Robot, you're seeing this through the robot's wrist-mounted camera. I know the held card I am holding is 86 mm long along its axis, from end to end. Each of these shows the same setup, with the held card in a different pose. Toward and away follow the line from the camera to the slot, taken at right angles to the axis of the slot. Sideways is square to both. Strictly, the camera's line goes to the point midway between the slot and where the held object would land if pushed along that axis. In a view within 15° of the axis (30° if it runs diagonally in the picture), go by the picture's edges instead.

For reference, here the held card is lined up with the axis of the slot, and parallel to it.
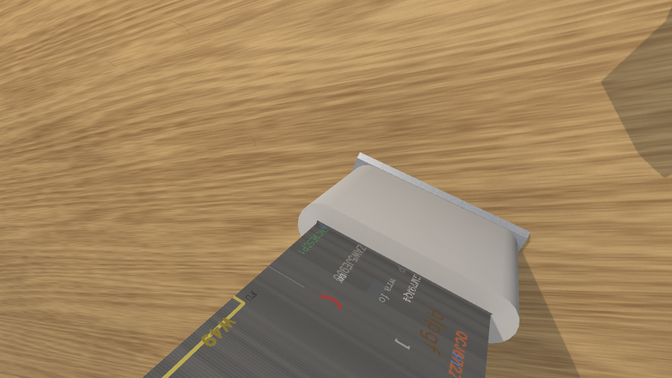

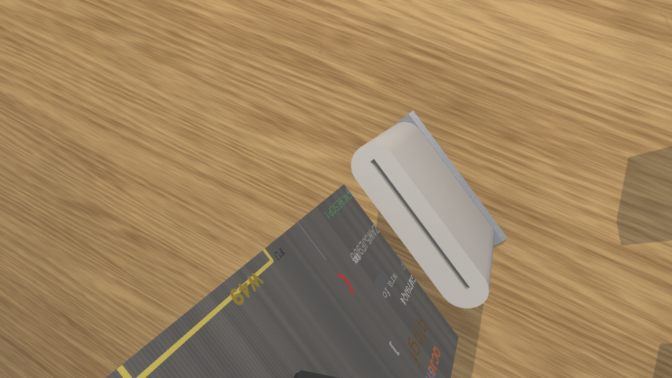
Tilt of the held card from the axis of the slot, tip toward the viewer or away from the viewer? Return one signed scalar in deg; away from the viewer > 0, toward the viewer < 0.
0

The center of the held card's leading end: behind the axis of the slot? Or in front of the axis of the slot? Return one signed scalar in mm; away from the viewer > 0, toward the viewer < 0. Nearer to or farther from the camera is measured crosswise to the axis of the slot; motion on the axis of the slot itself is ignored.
0

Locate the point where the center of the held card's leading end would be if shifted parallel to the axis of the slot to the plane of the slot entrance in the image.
(419, 224)

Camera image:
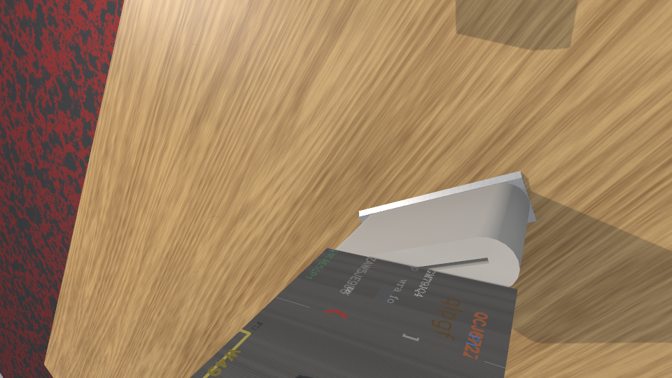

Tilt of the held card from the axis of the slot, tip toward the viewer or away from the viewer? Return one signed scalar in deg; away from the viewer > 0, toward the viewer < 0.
0

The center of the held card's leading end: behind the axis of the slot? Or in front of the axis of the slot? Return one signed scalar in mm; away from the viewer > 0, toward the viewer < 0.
-9

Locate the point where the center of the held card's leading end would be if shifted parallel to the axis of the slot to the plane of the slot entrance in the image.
(418, 255)

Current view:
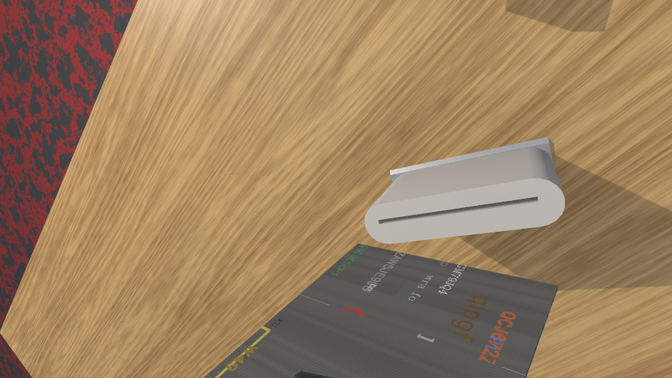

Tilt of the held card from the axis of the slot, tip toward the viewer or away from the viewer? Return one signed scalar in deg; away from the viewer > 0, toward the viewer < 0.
-10

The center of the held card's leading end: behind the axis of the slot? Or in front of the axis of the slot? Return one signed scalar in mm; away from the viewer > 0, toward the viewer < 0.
-1

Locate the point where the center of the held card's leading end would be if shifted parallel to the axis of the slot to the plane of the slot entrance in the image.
(458, 210)

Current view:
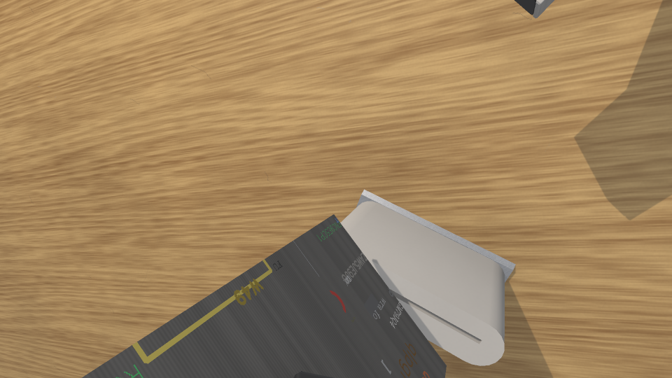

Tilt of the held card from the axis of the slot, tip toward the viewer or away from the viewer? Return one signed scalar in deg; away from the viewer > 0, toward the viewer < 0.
+8

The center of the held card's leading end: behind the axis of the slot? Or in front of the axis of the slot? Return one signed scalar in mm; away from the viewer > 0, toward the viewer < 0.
-9

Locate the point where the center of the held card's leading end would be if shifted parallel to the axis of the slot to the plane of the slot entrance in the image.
(398, 269)

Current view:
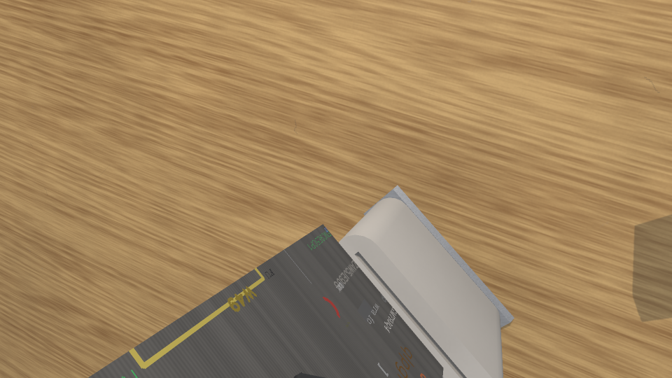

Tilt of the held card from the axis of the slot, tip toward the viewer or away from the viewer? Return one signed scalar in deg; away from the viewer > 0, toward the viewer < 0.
+7

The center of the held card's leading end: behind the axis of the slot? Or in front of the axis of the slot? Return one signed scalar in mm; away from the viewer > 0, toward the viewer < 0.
-5

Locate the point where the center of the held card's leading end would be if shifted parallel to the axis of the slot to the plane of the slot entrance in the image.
(382, 290)

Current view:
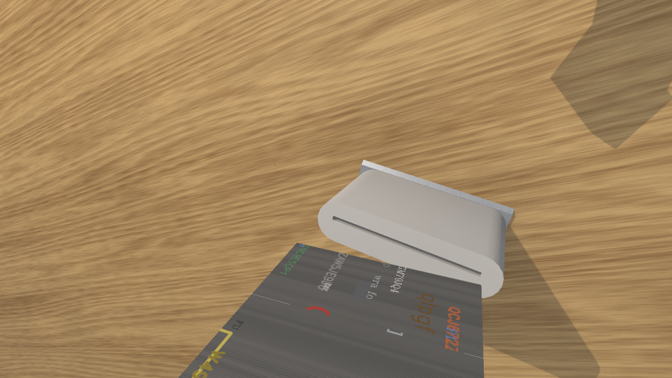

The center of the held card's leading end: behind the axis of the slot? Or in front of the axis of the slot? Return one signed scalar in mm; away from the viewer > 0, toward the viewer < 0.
-6

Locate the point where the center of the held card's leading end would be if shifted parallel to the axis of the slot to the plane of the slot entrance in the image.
(404, 227)

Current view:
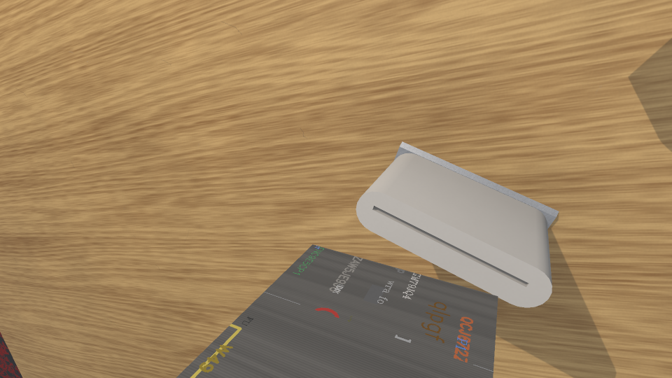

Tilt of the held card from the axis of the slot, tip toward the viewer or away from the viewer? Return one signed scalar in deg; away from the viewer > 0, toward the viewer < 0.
+4

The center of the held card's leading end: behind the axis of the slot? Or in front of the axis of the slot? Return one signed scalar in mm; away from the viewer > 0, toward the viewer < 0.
-1

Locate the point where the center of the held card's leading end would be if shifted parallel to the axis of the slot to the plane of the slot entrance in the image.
(418, 228)
